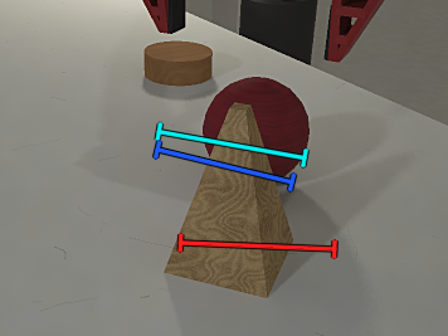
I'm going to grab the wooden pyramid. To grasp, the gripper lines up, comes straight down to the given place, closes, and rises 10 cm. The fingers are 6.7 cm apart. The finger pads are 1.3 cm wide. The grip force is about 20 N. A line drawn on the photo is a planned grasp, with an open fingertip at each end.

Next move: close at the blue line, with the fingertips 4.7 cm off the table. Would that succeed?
Yes.
